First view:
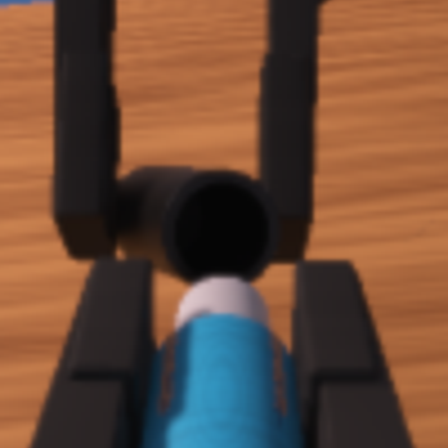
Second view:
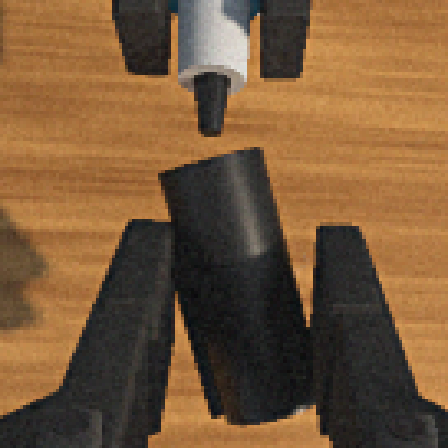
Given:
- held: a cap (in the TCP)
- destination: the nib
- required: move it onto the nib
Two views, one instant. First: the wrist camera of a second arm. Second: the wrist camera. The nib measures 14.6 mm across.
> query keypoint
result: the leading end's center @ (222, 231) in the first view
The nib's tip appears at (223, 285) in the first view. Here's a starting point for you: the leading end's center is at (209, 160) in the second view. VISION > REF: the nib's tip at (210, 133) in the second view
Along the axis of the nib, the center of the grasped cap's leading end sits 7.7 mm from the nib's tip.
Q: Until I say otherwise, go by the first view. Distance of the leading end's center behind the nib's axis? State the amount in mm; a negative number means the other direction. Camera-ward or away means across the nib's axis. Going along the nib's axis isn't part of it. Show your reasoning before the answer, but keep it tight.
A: The first view: leading end at (222, 231), nib at (223, 285)
The second view: leading end at (209, 160), nib at (210, 133)
Let g be the gap along the axis, d the offset away from the first view's camera, and s the offset to the right in the first view
s ≈ -0.3 mm
In the first view it looks 8.3 mm out along the axis: 0.44 g - 0.9 d = 8.3
In the second view it looks 4.9 mm out along the axis: 0.92 g + 0.4 d + 0.02 s = 4.9
Solving: g = 7.7 mm, d = -5.5 mm
Answer: -5.5

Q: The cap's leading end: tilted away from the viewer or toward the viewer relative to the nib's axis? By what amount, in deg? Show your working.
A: Leading end at (222, 231)
30 mm back along its center line: (176, 220)
If it were straight, that would be at (223, 164)
The difference has a component of 50.7 px away from the viewer
At about 5.26 px/mm, that's 50.7 / 5.26 = 9.6 mm
Its back end leans asin(9.6 / 30) = 19° that way, so its leading end points toward the viewer
Answer: Toward, 19°

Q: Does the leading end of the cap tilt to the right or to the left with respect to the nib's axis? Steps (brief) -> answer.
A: Leading end at (222, 231)
30 mm back along its center line: (176, 220)
If it were straight, that would be at (223, 164)
The difference has a component of 46.5 px to the left
At about 5.59 px/mm, that's 46.5 / 5.59 = 8.3 mm
Its back end leans asin(8.3 / 30) = 16° that way, so its leading end points to the right
Answer: Right
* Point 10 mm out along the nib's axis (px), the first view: (224, 257)
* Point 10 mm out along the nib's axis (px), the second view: (208, 182)
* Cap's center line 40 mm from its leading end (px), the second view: (265, 369)
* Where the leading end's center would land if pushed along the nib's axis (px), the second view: (210, 120)
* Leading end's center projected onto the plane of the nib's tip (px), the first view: (222, 252)

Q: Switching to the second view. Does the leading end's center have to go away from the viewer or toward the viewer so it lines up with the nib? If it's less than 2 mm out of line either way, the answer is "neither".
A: Away

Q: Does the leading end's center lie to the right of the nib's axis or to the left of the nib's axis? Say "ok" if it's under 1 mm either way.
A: ok
